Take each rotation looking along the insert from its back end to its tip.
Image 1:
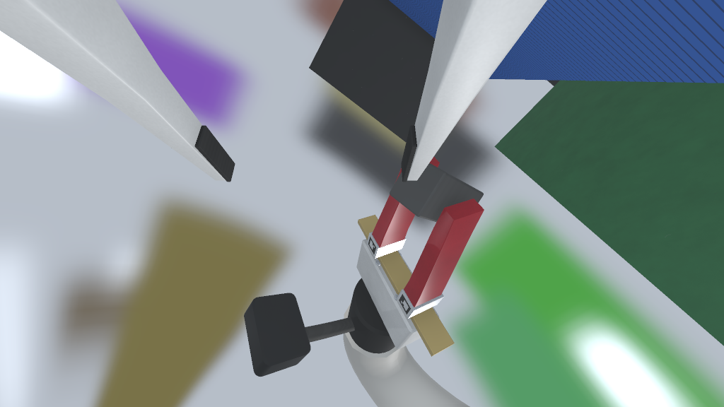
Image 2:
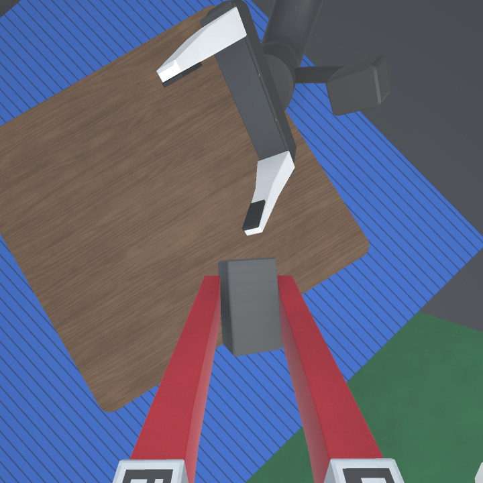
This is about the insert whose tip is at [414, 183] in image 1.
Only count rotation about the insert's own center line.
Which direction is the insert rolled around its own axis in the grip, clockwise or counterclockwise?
Clockwise
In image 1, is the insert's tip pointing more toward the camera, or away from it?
Toward
